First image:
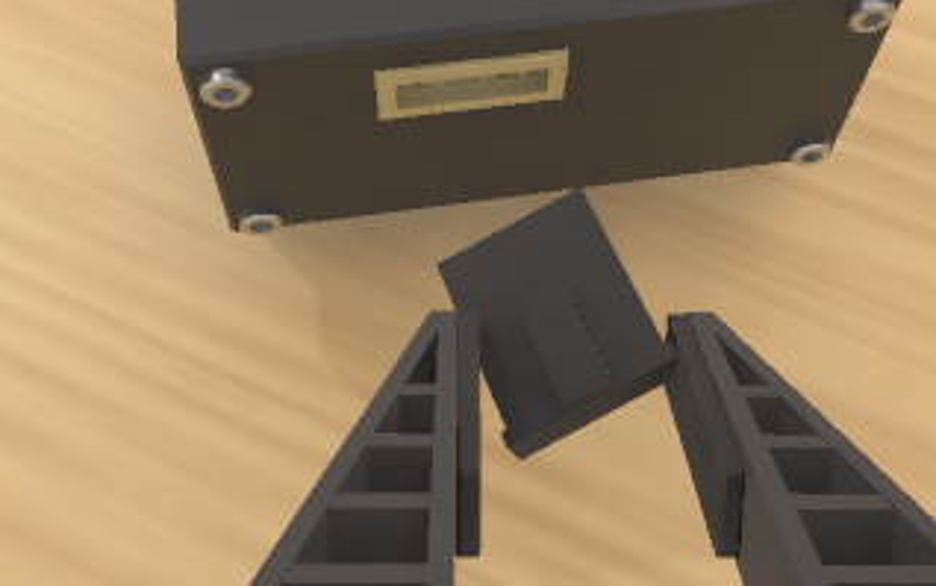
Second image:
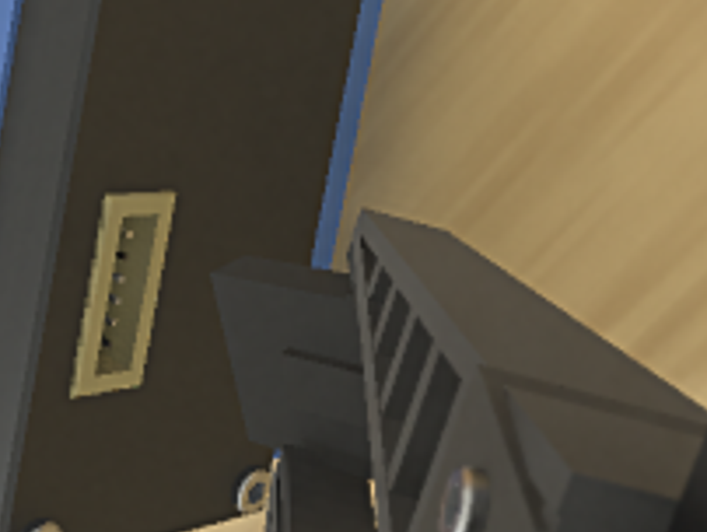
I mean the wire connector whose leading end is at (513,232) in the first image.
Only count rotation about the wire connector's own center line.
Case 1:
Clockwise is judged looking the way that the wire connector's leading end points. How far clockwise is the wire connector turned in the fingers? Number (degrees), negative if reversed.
-20
